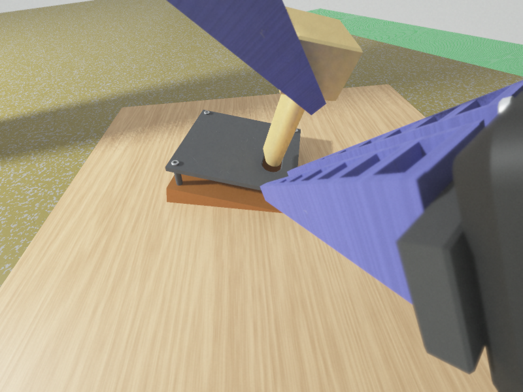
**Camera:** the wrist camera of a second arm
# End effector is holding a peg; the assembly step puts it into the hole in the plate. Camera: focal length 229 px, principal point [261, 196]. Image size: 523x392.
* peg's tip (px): [271, 155]
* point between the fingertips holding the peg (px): [306, 89]
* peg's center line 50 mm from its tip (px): [294, 96]
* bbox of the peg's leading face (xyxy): [263, 144, 280, 166]
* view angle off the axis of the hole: 50.2°
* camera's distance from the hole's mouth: 18.8 cm
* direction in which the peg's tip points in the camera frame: [-0.23, 0.55, 0.81]
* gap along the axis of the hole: 9 mm
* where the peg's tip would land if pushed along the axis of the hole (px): [270, 164]
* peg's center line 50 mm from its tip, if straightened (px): [285, 90]

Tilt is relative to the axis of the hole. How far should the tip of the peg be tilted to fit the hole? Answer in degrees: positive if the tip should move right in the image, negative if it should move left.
+7.3°

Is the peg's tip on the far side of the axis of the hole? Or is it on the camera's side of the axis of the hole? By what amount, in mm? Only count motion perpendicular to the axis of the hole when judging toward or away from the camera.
camera's side, 5 mm

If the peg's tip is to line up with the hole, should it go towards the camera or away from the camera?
away

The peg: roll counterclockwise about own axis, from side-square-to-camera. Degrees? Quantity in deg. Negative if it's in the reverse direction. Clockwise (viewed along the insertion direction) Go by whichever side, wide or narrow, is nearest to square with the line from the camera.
25.6

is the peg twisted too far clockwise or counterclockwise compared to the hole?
counterclockwise

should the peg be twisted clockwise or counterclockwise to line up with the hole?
clockwise

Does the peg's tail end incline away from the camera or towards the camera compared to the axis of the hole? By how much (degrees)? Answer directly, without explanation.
towards, 5.1°

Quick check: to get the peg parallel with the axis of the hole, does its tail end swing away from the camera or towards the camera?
away
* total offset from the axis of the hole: 5 mm
